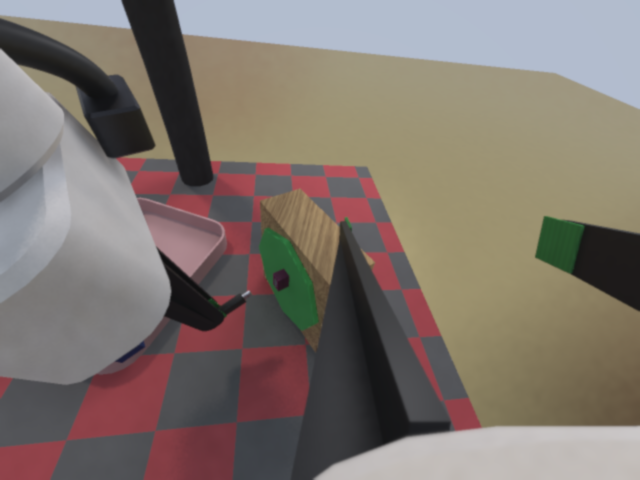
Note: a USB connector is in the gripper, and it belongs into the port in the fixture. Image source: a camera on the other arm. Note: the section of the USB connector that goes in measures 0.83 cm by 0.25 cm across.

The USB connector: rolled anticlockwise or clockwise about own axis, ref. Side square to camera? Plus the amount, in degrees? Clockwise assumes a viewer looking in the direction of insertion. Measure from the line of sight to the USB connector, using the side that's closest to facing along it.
Unclear from this view: somewhere between 17 degrees clockwise and 29 degrees anticlockwise. A closer look or another angle would help.

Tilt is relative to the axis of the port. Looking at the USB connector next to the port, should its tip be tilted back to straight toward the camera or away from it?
Its tip should be tilted back away from the camera.

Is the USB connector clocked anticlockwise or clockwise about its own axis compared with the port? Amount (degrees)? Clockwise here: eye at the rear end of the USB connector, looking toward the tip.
Can't tell exactly from this view: probably between 50 degrees clockwise and 3 degrees clockwise. I'd look again from closer, or from another side.

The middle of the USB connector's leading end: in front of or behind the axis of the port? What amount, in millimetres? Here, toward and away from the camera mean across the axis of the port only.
Unclear from this view: somewhere between 5.0 mm in front and 8.0 mm behind. A closer look or another angle would help.

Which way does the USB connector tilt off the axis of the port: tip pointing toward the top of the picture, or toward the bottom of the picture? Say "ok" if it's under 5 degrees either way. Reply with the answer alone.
up

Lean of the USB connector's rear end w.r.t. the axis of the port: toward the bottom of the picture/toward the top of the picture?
down

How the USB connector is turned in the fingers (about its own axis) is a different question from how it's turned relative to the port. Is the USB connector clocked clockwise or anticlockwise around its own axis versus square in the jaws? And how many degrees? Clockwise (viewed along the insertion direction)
Hard to tell from this view: somewhere between 22 degrees clockwise and 25 degrees anticlockwise. I'd look again from closer, or from another side.

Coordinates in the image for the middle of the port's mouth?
(275, 282)

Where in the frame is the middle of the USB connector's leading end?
(250, 292)

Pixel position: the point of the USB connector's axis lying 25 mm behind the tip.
(223, 310)

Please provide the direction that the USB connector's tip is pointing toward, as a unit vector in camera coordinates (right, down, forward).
[0.81, -0.53, 0.25]

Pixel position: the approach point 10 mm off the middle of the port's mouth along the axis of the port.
(264, 287)

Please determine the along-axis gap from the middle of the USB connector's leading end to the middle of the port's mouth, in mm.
21.4 mm

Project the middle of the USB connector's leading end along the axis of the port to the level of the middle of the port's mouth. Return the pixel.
(273, 282)

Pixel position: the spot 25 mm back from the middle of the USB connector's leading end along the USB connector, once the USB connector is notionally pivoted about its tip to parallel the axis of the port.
(221, 306)
